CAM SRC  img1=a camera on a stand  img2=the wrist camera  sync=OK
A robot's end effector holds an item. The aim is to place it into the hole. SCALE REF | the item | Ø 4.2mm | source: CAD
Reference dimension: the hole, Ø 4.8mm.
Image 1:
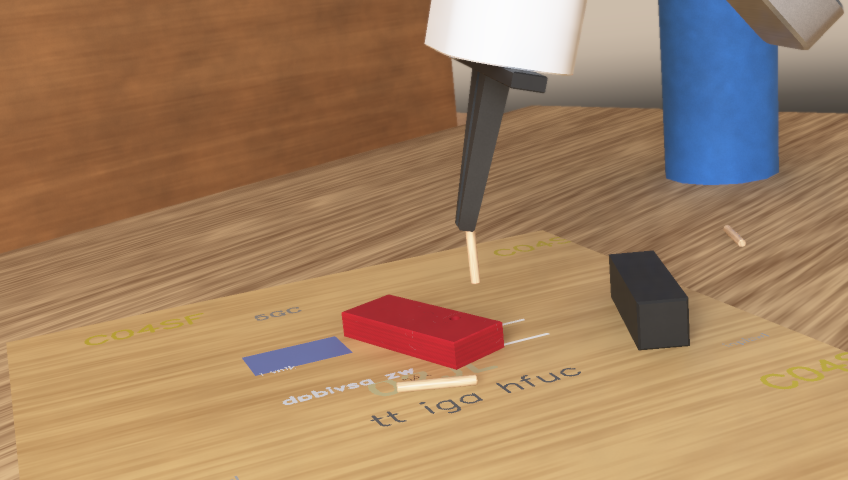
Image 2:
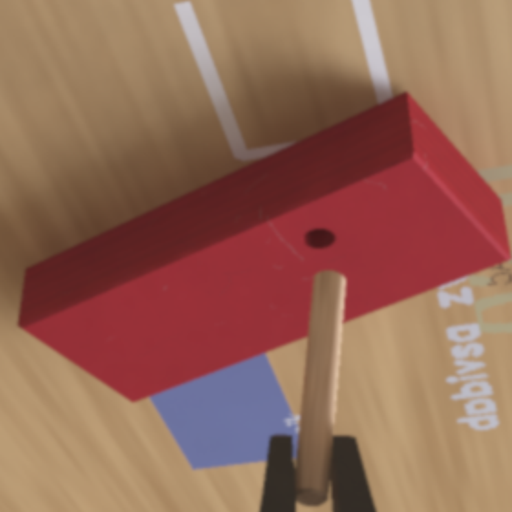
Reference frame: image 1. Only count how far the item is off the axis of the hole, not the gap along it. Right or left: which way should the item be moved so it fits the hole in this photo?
left
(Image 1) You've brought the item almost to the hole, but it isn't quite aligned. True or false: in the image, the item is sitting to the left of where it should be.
False
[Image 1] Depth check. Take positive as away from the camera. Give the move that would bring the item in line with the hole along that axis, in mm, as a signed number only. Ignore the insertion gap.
-1.3
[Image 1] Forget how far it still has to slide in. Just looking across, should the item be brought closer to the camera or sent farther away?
closer
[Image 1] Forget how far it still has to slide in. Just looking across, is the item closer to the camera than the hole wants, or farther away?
farther away
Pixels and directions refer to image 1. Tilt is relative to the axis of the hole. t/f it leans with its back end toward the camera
false
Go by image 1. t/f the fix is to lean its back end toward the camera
true
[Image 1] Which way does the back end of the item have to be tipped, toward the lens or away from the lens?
Toward the lens
